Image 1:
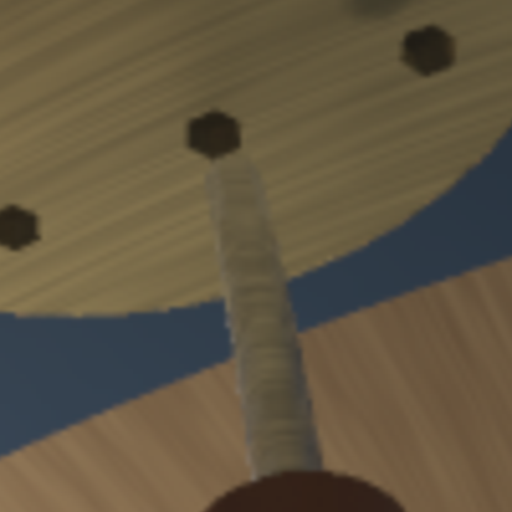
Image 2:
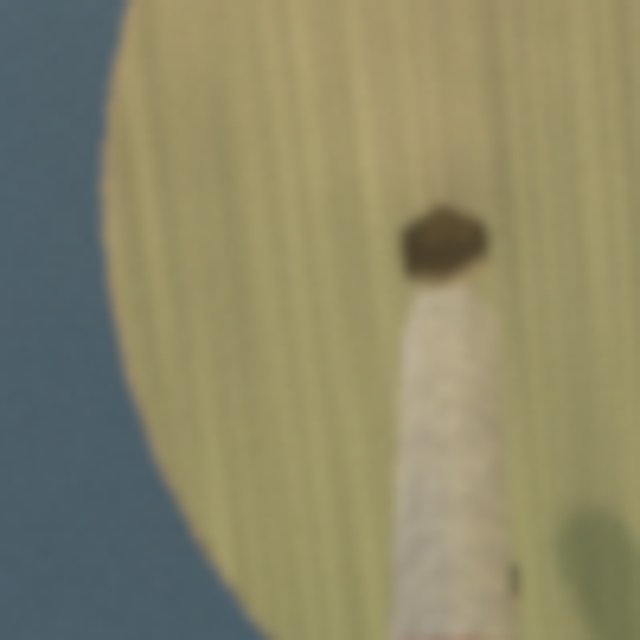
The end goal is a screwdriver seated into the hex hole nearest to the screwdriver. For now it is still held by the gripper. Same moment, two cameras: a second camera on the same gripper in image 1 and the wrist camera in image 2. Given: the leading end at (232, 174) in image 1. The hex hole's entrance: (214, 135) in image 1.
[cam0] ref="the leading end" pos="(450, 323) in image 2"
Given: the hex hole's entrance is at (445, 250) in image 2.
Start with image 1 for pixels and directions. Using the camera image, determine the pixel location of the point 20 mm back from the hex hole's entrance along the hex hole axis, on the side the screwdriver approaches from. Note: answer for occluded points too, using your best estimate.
(240, 244)
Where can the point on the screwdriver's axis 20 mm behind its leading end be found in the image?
(258, 306)
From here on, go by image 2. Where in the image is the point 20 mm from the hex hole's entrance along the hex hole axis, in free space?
(458, 407)
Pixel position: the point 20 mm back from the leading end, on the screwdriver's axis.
(452, 493)
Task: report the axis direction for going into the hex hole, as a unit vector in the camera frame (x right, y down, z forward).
[-0.01, -0.26, 0.97]
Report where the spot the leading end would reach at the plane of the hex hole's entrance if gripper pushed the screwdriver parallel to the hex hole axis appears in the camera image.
(445, 262)
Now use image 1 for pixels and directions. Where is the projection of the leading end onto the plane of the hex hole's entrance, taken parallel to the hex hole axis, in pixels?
(221, 132)
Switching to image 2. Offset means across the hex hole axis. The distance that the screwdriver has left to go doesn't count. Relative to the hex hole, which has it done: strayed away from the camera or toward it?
away
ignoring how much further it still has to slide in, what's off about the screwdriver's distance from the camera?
it's too far
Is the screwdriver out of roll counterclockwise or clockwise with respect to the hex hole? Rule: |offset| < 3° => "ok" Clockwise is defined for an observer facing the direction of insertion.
clockwise
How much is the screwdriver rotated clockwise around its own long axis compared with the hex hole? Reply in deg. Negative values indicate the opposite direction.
22
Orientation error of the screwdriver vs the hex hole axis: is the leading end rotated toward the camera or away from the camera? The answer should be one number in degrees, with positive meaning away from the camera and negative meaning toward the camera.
2
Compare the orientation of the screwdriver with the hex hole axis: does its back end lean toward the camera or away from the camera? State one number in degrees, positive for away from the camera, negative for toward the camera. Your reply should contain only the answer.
-2
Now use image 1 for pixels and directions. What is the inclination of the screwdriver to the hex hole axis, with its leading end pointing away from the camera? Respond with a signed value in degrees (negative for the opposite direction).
-2
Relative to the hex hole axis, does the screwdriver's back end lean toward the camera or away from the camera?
away
